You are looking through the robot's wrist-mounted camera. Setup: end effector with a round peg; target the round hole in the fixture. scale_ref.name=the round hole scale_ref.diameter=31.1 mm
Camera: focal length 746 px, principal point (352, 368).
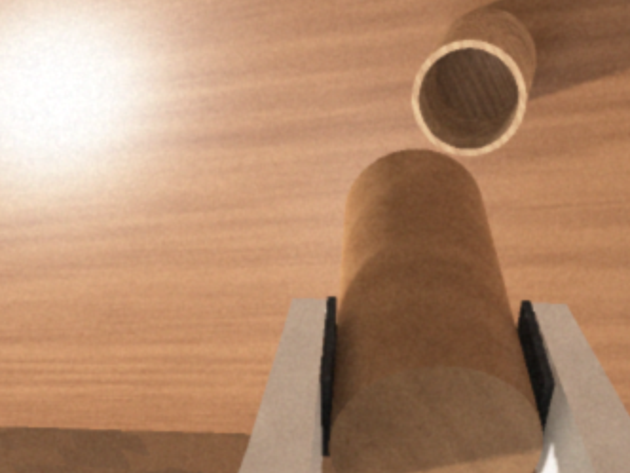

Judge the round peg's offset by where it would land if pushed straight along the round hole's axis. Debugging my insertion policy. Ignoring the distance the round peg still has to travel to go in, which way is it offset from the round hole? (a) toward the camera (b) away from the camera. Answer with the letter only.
a
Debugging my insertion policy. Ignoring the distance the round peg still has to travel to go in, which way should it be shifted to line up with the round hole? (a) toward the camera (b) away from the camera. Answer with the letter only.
b
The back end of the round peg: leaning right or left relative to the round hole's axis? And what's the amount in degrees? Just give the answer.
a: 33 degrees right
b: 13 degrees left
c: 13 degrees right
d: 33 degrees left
c
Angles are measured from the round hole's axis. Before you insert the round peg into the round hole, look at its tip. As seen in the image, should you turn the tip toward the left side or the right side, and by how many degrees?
The right side, 13 degrees
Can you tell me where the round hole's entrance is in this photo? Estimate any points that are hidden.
(467, 100)
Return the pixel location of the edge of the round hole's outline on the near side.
(489, 52)
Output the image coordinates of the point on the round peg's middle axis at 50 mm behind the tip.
(426, 352)
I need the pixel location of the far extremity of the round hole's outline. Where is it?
(447, 145)
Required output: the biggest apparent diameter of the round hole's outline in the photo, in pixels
102 px
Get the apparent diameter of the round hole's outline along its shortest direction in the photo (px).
100 px
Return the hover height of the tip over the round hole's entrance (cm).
8.55 cm
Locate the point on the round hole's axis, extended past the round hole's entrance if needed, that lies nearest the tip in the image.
(413, 222)
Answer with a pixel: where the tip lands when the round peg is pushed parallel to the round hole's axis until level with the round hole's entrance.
(468, 95)
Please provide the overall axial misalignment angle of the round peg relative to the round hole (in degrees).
14 degrees
